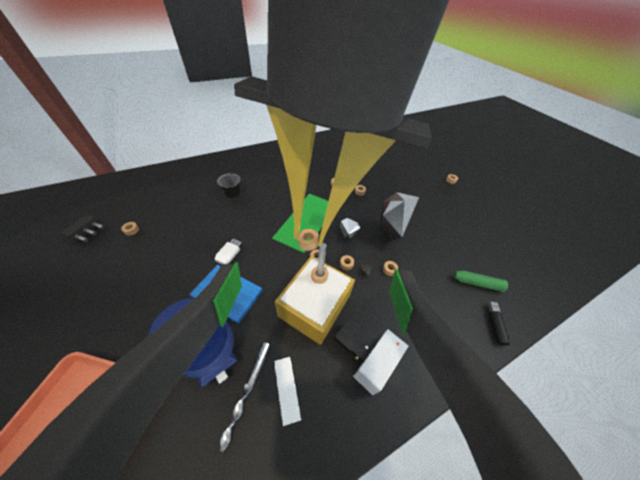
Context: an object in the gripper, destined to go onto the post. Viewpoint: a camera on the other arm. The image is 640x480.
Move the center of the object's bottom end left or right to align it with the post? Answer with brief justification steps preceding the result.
Bottom at (308,242), post at (322,245)
Gap along the axis ≈ 5.0 mm
Pushed straight on, it lands at (308,246)
Its miss has a component of 14.1 px left
Scale that way ≈ 1.14 px/mm
Offset = 14.1 / 1.14 = 12.4 mm
Answer: right
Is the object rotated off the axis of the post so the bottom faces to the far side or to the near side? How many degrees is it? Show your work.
Bottom at (308,242)
10 mm back along its center line: (307,234)
If it were straight, that would be at (309,235)
The difference has a component of 0.5 px to the far side
At about 0.93 px/mm, that's 0.5 / 0.93 = 0.5 mm
Its top leans asin(0.5 / 10) = 3° that way, so its bottom points to the near side
Answer: 3° to the near side
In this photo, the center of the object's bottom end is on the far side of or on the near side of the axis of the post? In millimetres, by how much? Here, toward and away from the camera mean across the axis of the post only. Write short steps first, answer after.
Bottom at (308,242), post at (322,245)
Gap along the axis ≈ 5.0 mm
Pushed straight on, it lands at (308,246)
Its miss has a component of 1.7 px to the near side
Scale that way ≈ 0.91 px/mm
Offset = 1.7 / 0.91 = 1.9 mm
Answer: 1.9 mm to the near side
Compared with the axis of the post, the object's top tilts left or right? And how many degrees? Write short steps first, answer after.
Bottom at (308,242)
10 mm back along its center line: (307,234)
If it were straight, that would be at (309,235)
The difference has a component of 1.2 px left
At about 1.21 px/mm, that's 1.2 / 1.21 = 1.0 mm
Its top leans asin(1.0 / 10) = 6° that way, so its bottom points right
Answer: 6° left
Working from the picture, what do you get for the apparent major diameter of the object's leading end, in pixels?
21
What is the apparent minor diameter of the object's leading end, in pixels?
15
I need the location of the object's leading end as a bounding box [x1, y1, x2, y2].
[298, 235, 319, 250]
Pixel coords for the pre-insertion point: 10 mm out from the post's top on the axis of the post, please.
(323,238)
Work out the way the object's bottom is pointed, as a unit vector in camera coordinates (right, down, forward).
[0.04, 0.66, 0.75]
